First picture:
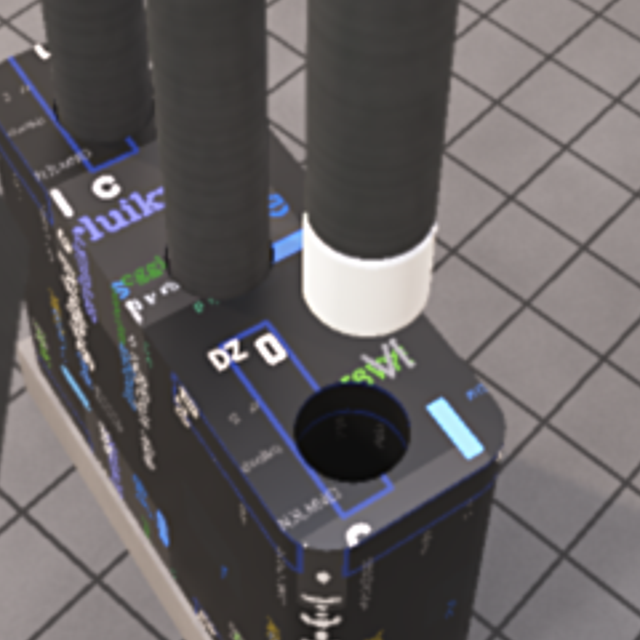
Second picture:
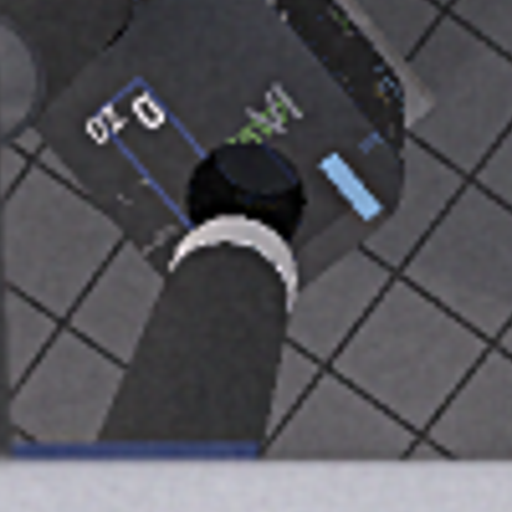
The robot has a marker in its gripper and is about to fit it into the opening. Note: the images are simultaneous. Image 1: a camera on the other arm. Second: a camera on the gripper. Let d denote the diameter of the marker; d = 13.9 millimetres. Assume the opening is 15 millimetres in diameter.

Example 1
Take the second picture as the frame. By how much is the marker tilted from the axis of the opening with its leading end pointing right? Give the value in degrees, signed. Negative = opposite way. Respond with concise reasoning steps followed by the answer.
Leading end at x=233, y=276
50 mm back along its center line: x=197, y=393
If it were straight, that would be at x=197, y=393
The difference has a component of 0.0 px right
At about 10.85 px/mm, that's 0.0 / 10.85 = 0.0 mm
Its back end leans asin(0.0 / 50) = 0° that way
Answer: 0
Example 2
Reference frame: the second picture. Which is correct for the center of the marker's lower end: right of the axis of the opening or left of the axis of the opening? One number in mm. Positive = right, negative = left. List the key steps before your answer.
Leading end at x=233, y=276, opening at x=245, y=200
Gap along the axis ≈ 33.9 mm
Pushed straight in, it lands at x=252, y=217
Its miss has a component of 6.4 px right
Scale that way ≈ 8.07 px/mm
Offset = 6.4 / 8.07 = 0.8 mm
Answer: 0.8
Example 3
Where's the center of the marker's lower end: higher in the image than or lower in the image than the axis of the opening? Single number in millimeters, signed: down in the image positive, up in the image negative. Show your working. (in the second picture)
Leading end at x=233, y=276, opening at x=245, y=200
Gap along the axis ≈ 33.9 mm
Pushed straight in, it lands at x=252, y=217
Its miss has a component of 17.9 px down in the image
Scale that way ≈ 7.9 px/mm
Offset = 17.9 / 7.9 = 2.3 mm
Answer: 2.3
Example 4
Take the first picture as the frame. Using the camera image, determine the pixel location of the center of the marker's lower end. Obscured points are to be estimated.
x=366, y=288
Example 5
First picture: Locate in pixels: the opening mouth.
x=352, y=430
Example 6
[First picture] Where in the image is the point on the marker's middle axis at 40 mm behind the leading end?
x=380, y=35
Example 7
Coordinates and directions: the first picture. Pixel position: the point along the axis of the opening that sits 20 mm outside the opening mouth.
x=357, y=341
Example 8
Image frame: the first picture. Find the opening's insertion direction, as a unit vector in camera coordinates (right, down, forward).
[-0.08, 0.67, 0.74]
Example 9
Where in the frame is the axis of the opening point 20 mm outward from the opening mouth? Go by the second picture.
x=234, y=231
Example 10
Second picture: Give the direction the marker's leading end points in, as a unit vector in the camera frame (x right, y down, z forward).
[0.00, -0.36, 0.93]
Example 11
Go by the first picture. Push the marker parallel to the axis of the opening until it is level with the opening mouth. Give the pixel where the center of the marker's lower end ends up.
x=357, y=446
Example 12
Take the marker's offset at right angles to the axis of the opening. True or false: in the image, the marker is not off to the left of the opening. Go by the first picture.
True
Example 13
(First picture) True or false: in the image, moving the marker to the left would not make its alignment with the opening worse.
True
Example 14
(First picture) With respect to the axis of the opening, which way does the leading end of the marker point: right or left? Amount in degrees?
0°
